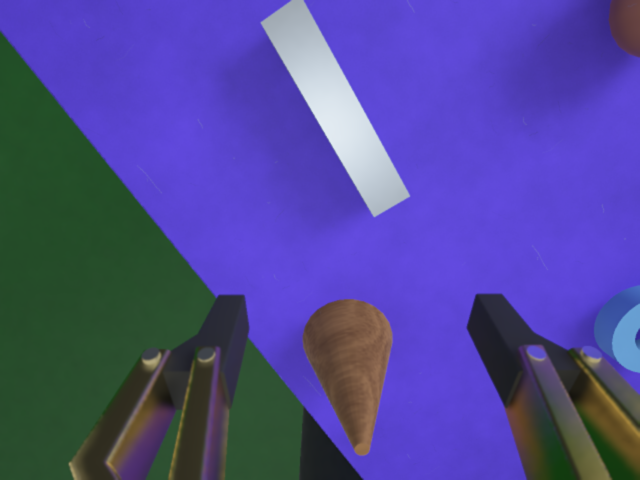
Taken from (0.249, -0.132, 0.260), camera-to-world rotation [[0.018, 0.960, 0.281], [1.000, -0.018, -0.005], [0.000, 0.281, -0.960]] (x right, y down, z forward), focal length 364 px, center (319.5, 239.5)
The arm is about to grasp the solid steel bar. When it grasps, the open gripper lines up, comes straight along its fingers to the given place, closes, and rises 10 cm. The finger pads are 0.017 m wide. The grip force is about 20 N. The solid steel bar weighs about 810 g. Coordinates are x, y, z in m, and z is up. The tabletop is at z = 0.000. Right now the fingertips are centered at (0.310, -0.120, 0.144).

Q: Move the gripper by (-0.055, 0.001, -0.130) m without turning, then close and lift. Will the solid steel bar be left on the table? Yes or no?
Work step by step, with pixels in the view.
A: Open fingertips: (279, 142) and (400, 142)
Their height above the table: 0.014 m
Way in: clear.
The fingers overlap it by 0.019 m from their tips.
Width at the pads: 0.038 m
Once gripped, the pads press on it head-on.
Weight: about 810 g
Center of mass: (338, 116)
The pads can hold that.
Answer: No

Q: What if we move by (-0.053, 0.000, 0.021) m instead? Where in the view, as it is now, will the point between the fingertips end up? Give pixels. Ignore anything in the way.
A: (369, 163)

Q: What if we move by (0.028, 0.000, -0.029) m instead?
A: (351, 337)

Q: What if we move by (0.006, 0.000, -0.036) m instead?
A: (350, 286)

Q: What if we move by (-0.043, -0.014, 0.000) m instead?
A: (318, 192)
